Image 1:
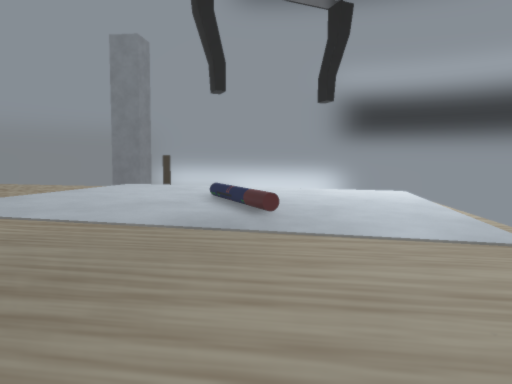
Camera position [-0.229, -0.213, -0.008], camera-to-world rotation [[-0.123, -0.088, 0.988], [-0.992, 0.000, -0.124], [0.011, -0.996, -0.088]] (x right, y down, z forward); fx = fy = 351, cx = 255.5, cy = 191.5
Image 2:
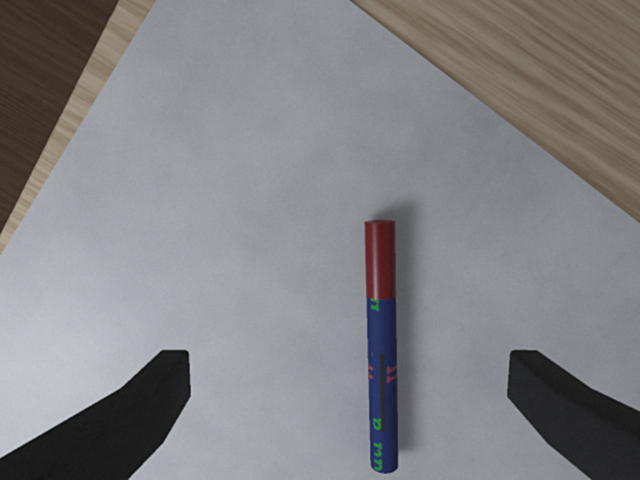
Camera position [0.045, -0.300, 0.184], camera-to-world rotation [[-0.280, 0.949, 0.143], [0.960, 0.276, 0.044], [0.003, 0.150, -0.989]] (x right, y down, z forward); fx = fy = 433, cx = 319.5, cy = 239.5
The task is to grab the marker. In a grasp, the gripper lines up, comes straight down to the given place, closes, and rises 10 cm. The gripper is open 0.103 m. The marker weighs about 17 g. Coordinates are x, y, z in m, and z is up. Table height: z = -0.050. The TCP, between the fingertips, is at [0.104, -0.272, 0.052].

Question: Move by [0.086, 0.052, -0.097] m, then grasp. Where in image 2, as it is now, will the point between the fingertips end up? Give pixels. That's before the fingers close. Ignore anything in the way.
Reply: [380, 455]

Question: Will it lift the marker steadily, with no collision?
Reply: Yes.

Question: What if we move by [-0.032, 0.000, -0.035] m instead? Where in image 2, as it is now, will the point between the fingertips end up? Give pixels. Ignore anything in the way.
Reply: [366, 260]

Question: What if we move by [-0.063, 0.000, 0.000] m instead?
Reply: [409, 187]
